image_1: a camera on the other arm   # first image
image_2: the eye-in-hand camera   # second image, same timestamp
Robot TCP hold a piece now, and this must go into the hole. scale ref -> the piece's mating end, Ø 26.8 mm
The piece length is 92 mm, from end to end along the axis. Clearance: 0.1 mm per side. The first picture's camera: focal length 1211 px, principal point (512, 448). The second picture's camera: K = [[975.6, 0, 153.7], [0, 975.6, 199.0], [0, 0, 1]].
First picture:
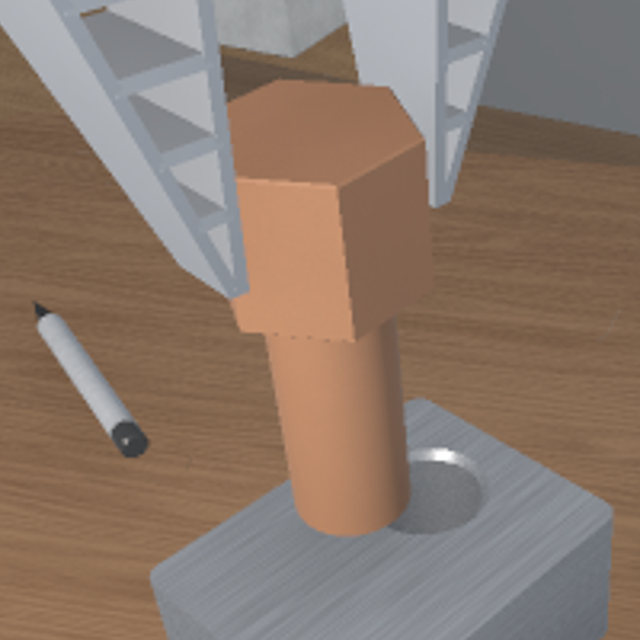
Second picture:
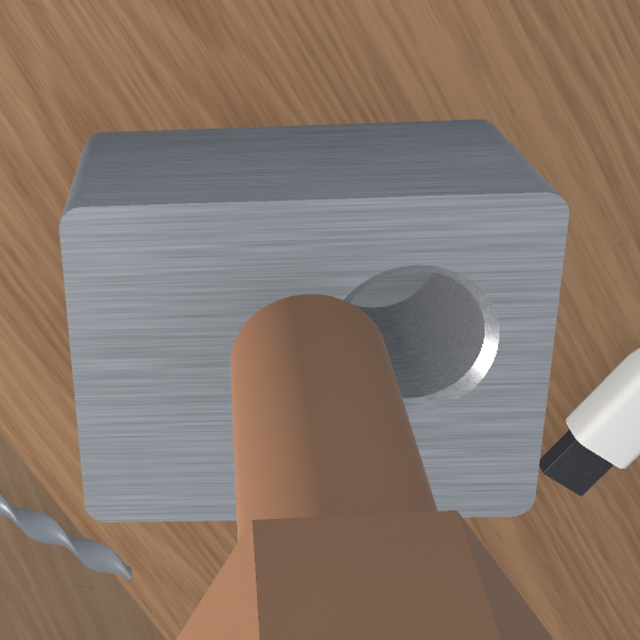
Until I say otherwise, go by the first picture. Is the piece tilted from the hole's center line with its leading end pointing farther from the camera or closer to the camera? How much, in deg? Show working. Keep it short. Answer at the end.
If it were straight, the piece would be seen about 48° from end-on
It's seen about 46° from end-on
Its rear end leans 48 - 46 = 2° closer to the camera, so its leading end points farther from the camera
Final answer: 2 degrees farther

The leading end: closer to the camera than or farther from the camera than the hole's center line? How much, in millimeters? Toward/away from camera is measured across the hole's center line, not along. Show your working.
The first picture: leading end at (352, 494), hole at (426, 490)
The second picture: leading end at (308, 362), hole at (412, 341)
Let g be the gap along the axis, d the offset away from the first picture's camera, and s the offset to the right in the first picture
s ≈ -17.4 mm
In the first picture it looks 0.5 mm out along the axis: 0.74 g + 0.67 d + 0.03 s = 0.5
In the second picture it looks -2.7 mm out along the axis: 0.54 g - 0.41 d + 0.74 s = -2.7
Solving: g = 10.9 mm, d = -10.5 mm
Final answer: 10.5 mm closer

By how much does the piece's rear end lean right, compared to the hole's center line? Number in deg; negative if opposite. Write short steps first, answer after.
Leading end at (352, 494)
50 mm back along its center line: (329, 317)
If it were straight, that would be at (327, 313)
The difference has a component of 2.2 px right
At about 4.97 px/mm, that's 2.2 / 4.97 = 0.4 mm
Its rear end leans asin(0.4 / 50) = 0° that way
Final answer: 0

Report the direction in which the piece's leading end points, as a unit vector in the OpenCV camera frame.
[0.01, 0.74, 0.67]

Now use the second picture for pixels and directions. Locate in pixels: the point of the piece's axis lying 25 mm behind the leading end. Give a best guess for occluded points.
(324, 455)

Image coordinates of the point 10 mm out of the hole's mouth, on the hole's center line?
(424, 371)

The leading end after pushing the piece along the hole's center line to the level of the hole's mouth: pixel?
(301, 330)

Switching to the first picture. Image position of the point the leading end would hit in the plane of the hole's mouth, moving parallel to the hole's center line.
(357, 528)
